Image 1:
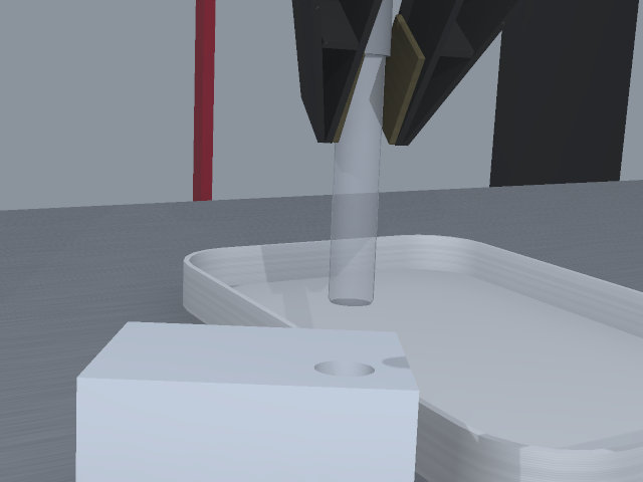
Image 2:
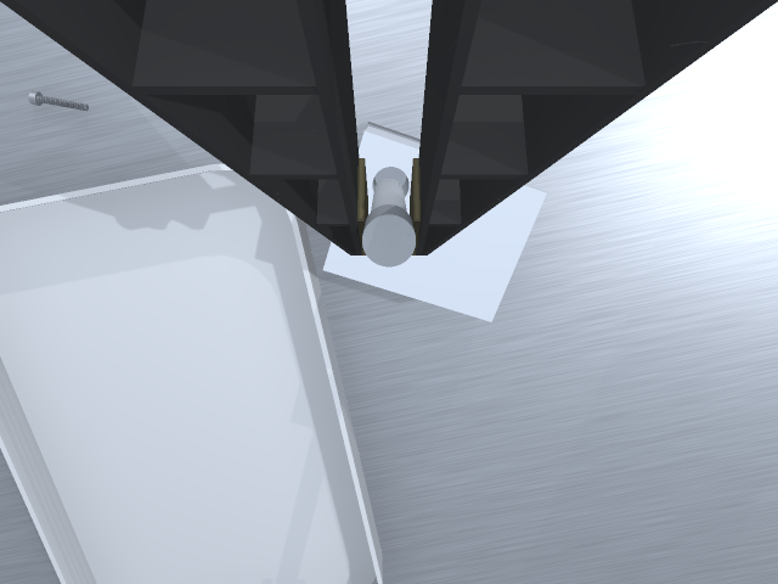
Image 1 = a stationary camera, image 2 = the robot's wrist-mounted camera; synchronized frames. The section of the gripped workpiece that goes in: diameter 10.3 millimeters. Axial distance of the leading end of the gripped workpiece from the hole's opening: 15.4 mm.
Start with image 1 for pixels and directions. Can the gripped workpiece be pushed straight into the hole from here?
Yes. It's lined up and straight, so push it straight in.
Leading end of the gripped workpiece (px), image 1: [350, 302]
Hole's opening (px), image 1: [344, 368]
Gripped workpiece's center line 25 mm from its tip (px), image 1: [355, 192]
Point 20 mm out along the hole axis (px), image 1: [348, 282]
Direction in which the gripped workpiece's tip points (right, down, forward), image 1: [-0.04, 0.99, 0.13]
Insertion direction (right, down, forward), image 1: [-0.04, 0.99, 0.13]
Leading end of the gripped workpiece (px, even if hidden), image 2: [388, 192]
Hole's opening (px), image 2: [390, 185]
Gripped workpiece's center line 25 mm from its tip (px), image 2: [388, 206]
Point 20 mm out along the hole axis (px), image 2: [391, 194]
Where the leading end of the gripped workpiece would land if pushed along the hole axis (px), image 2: [388, 185]
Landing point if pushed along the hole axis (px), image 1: [347, 368]

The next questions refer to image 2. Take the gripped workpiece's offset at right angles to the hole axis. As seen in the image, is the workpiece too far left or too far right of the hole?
Too far left

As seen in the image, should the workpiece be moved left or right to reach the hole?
Right
